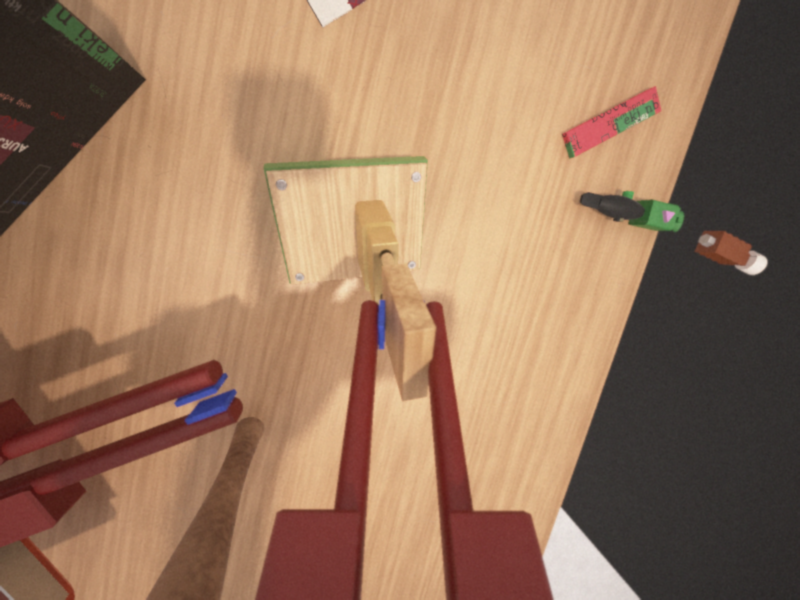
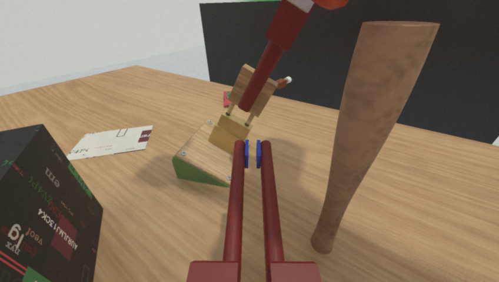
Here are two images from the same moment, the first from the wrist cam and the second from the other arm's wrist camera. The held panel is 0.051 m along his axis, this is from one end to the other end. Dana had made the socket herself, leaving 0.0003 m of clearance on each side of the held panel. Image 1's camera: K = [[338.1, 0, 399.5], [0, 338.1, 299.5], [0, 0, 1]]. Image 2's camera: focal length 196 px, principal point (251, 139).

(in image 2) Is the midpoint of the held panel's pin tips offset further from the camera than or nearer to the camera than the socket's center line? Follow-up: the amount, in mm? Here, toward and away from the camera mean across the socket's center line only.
0.0 mm
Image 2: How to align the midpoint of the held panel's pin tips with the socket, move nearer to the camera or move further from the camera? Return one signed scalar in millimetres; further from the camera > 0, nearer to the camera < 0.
0.0
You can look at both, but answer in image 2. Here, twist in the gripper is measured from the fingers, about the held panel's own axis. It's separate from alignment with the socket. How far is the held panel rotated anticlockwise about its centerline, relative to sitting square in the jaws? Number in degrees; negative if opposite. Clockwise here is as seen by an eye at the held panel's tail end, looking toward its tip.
0.1
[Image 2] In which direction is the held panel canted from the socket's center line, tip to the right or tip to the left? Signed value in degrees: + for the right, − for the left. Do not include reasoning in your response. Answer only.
0.0
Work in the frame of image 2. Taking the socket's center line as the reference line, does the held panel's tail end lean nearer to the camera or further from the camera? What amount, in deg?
0.0°
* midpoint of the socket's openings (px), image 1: (385, 277)
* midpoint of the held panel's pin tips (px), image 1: (386, 279)
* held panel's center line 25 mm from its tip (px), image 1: (399, 316)
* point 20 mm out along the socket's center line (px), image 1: (395, 305)
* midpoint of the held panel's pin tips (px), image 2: (238, 118)
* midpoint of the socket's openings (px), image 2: (237, 119)
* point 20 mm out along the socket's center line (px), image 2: (245, 104)
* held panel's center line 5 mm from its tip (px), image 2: (240, 114)
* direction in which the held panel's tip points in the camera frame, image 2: [-0.43, 0.68, 0.60]
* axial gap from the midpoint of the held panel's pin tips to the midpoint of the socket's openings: 1.7 mm
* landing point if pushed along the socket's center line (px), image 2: (237, 119)
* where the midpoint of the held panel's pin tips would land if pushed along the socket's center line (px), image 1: (385, 276)
